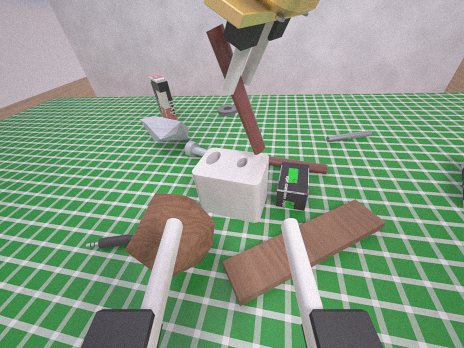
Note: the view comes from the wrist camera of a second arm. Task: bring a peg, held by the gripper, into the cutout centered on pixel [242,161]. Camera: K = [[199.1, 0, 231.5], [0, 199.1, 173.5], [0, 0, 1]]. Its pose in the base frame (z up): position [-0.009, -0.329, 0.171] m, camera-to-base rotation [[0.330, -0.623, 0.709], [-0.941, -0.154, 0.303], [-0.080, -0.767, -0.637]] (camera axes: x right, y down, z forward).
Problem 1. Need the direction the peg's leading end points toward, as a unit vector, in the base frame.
[0.07, -0.29, -0.95]
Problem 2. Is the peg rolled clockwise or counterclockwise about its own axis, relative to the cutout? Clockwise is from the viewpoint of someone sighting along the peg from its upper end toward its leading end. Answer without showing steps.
clockwise
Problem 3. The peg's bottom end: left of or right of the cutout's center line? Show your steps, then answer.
Leading end at x=259, y=149, cutout at x=242, y=161
Gap along the axis ≈ 10.4 mm
Pushed straight in, it lands at x=259, y=158
Its miss has a component of 17.5 px right
Scale that way ≈ 1.01 px/mm
Offset = 17.5 / 1.01 = 17.3 mm
Final answer: right
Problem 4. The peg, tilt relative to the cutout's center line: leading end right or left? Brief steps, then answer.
Leading end at x=259, y=149
50 mm back along its center line: x=241, y=101
If it were straight, that would be at x=260, y=97
The difference has a component of 18.6 px left
At about 1.24 px/mm, that's 18.6 / 1.24 = 15.0 mm
Its upper end leans asin(15.0 / 50) = 17° that way, so its leading end points right
Final answer: right
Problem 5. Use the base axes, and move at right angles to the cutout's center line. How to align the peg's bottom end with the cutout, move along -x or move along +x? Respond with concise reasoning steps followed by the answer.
Move right ≈ -17.3 mm, along [0.28, -0.96, 0.00]
Move farther from the camera ≈ -4.5 mm, along [0.96, 0.28, 0.00]
x: -17.3 × 0.28 + -4.5 × 0.96 = -9.2 mm
Final answer: -x
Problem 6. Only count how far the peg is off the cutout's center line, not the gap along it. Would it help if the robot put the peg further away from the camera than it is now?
No
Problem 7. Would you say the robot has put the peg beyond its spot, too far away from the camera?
Yes
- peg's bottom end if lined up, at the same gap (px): x=241, y=152
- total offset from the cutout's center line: 17.9 mm
